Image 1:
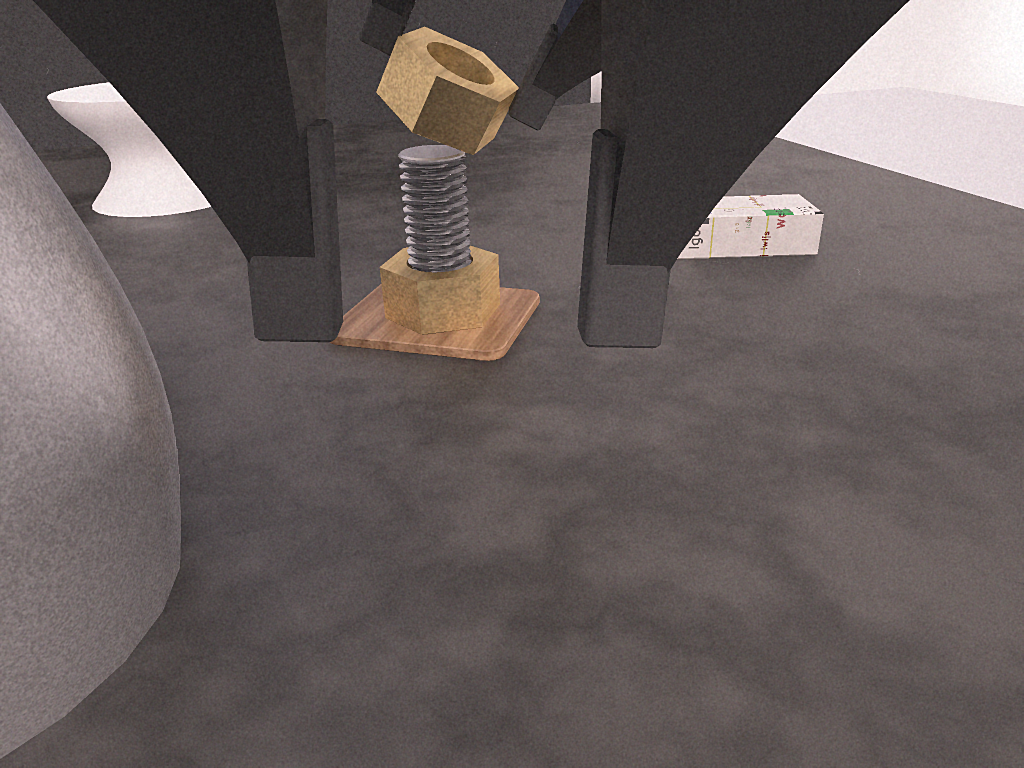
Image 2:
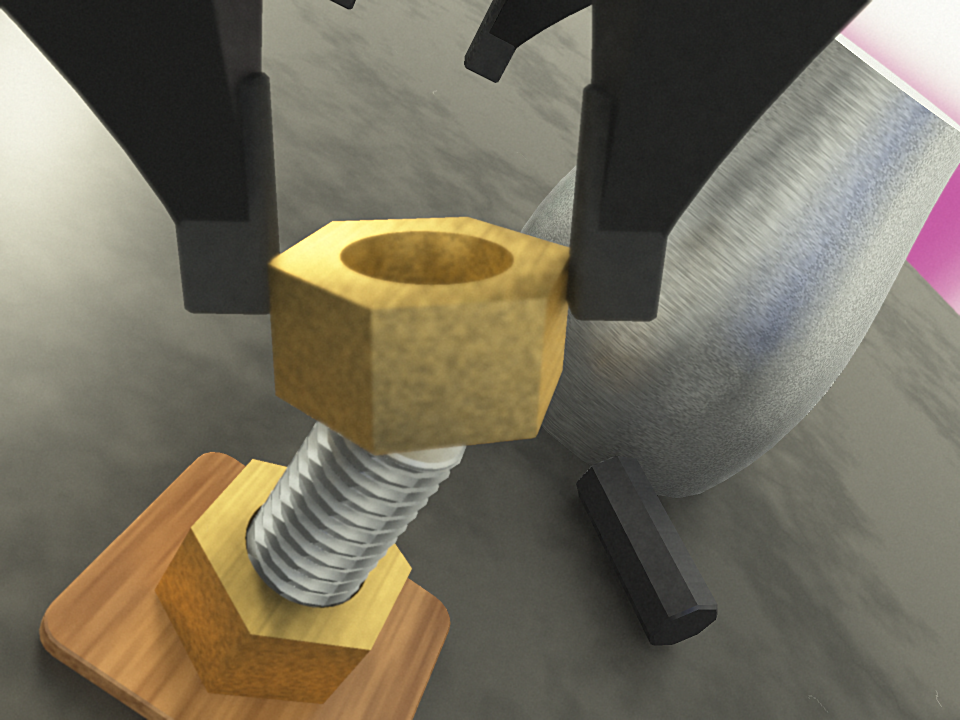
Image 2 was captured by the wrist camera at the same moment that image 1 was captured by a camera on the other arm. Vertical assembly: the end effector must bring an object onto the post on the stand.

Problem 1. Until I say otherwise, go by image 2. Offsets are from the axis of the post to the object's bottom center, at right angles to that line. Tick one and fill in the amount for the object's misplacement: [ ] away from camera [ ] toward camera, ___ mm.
Toward camera, 5.1 mm

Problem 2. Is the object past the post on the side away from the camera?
No

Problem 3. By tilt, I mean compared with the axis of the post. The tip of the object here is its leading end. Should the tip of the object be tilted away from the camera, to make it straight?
Yes

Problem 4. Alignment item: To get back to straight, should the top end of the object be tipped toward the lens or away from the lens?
The top end should be tipped 3.1° toward the lens.

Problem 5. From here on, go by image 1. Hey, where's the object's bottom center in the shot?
[436, 116]

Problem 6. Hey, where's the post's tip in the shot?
[431, 151]

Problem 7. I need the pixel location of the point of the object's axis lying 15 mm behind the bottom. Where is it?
[458, 69]

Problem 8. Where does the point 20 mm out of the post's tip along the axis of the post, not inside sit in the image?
[426, 77]

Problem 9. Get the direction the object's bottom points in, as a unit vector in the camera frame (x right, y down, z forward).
[-0.45, 0.68, 0.58]

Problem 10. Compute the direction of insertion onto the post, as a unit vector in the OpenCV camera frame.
[0.03, 0.88, 0.47]

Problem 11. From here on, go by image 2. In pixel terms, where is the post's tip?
[408, 410]

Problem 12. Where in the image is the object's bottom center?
[425, 384]

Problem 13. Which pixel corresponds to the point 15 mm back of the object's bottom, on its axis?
[427, 271]

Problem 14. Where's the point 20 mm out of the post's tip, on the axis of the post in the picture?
[484, 305]

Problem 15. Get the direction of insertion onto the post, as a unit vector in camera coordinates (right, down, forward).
[-0.52, 0.69, 0.51]

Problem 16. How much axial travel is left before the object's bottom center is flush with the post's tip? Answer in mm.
8.7 mm

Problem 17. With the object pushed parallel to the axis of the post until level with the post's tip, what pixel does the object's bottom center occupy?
[393, 428]

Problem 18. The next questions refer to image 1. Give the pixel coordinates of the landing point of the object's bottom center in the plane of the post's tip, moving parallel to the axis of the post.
[438, 147]

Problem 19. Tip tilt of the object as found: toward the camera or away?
As found, the tip is tilted 15.7° away from the camera.
